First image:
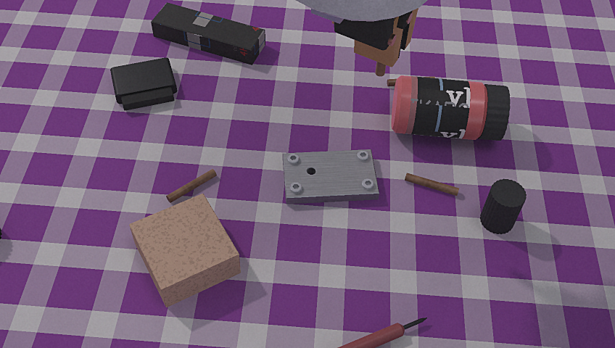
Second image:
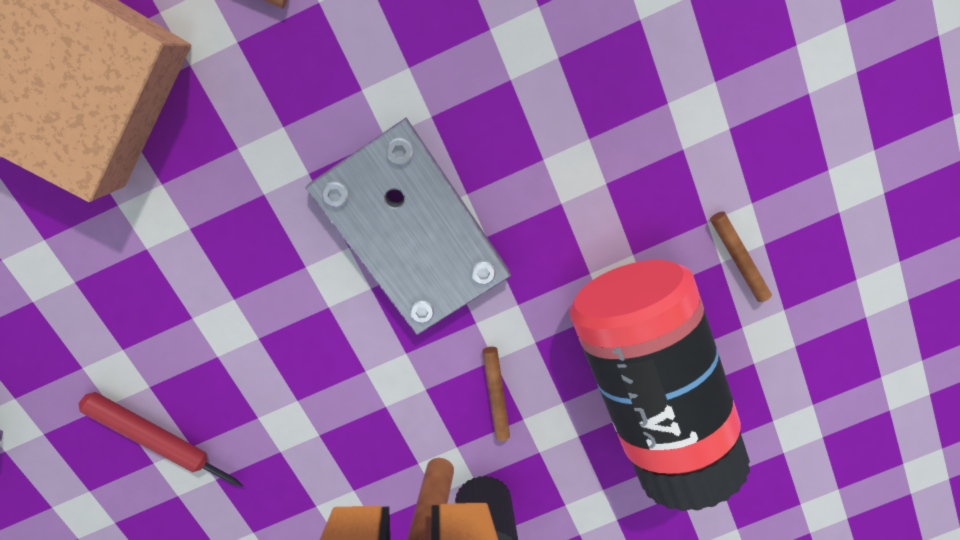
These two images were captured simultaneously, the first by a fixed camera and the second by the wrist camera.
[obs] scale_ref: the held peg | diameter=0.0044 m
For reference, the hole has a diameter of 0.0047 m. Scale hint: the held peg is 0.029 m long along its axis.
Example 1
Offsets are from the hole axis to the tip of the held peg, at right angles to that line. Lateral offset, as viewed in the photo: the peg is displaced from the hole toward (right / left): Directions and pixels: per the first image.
Right
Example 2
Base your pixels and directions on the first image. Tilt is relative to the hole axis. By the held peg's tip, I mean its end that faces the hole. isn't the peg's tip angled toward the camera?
no
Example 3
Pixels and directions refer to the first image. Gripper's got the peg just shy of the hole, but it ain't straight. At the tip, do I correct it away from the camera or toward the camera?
Toward
